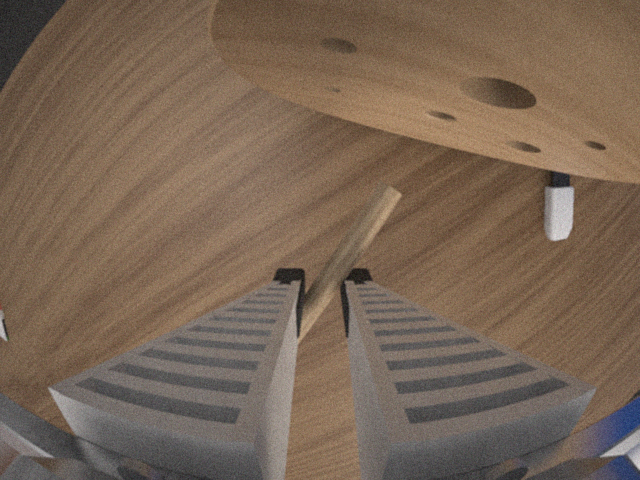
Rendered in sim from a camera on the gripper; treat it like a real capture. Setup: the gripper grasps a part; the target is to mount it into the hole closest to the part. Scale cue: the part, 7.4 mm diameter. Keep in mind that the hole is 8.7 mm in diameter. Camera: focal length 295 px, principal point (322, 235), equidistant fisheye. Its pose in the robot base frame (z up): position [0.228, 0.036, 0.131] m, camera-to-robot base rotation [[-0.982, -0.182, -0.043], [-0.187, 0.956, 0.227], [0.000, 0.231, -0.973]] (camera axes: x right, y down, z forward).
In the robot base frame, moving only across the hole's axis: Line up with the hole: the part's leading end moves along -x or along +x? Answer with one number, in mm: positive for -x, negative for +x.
7.8
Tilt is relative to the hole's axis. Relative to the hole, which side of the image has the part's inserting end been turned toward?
Right
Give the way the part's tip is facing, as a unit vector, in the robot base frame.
[-0.37, -0.93, 0.00]
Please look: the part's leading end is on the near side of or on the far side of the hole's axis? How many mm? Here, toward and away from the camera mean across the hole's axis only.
3.7 mm to the far side
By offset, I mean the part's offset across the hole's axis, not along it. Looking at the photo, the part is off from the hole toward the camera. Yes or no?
No
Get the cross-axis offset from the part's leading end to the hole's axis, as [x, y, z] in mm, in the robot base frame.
[-7.8, 0.0, 6.3]
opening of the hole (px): (439, 116)
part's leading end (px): (391, 188)
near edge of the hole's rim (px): (441, 112)
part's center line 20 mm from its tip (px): (352, 245)
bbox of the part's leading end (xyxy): [380, 180, 402, 195]
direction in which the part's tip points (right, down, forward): [0.53, -0.82, -0.20]
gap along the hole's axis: 22.4 mm
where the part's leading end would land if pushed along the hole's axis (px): (406, 112)
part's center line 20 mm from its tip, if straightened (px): (375, 254)
